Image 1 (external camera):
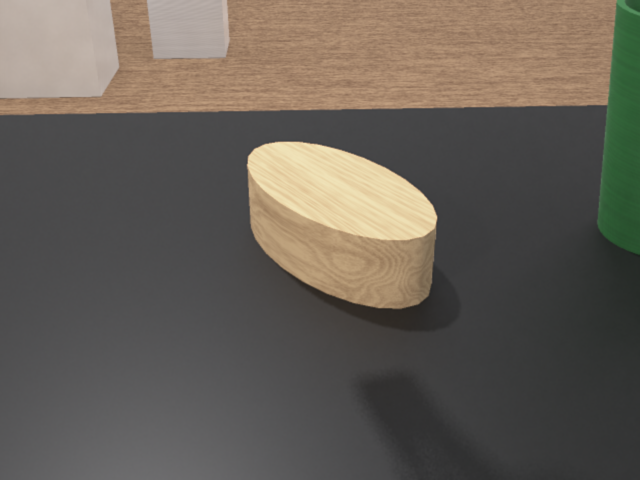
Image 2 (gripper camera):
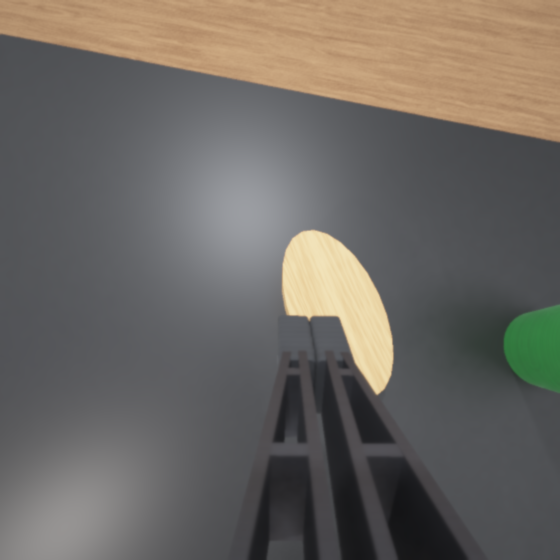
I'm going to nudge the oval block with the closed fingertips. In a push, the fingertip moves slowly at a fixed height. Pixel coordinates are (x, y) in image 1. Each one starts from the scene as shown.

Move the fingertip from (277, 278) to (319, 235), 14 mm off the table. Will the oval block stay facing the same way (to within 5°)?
Yes.

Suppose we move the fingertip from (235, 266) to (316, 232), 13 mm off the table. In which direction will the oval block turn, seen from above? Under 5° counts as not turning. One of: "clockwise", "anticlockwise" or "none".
none
